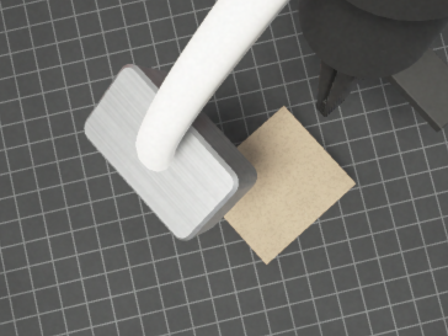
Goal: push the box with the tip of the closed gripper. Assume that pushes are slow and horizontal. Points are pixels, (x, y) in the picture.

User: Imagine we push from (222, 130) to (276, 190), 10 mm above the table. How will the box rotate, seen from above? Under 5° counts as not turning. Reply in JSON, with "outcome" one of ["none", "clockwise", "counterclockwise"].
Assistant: {"outcome": "none"}
